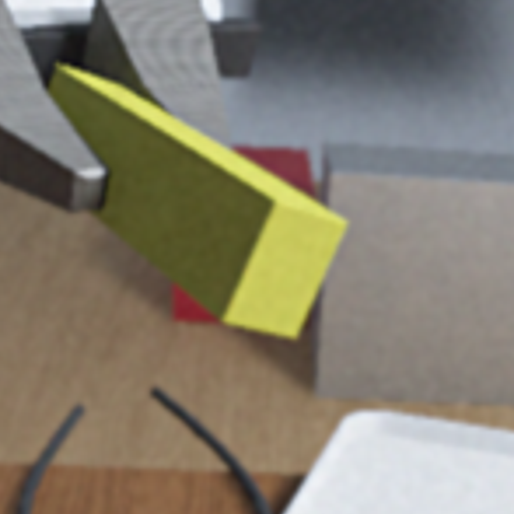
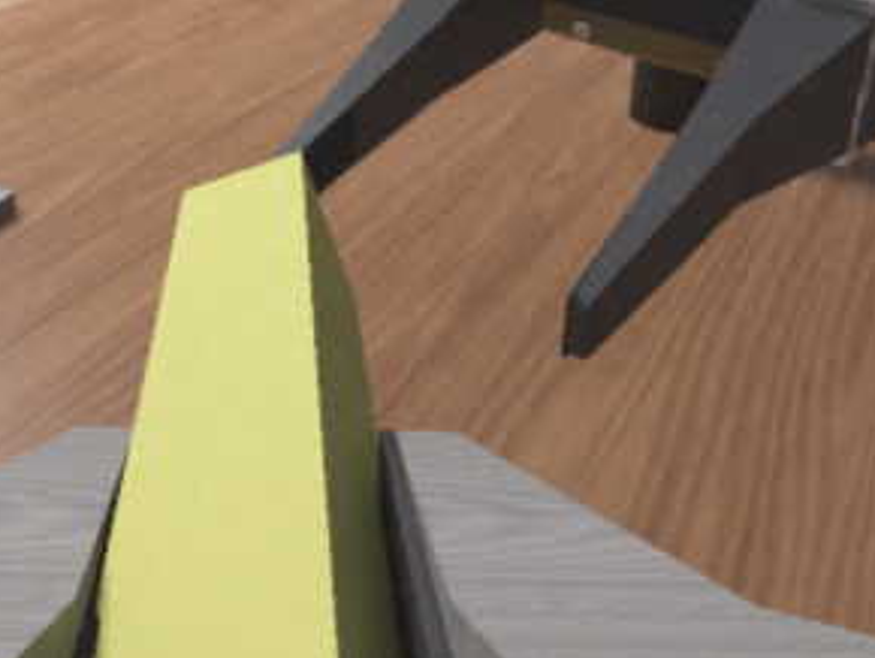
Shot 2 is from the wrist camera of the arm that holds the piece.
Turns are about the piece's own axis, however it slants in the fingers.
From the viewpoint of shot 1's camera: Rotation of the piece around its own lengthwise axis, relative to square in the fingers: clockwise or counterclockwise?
clockwise
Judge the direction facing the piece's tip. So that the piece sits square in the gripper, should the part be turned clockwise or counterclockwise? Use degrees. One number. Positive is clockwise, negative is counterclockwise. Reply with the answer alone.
-21
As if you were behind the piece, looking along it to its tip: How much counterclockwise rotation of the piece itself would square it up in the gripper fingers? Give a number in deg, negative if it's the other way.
-21
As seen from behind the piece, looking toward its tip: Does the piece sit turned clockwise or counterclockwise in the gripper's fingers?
counterclockwise
